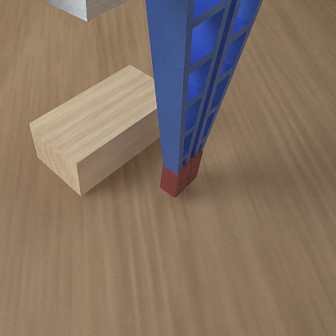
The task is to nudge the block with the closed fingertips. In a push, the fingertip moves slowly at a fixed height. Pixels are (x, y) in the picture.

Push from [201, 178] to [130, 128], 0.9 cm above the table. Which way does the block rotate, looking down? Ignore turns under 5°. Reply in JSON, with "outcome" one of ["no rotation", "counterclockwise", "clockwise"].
{"outcome": "counterclockwise"}
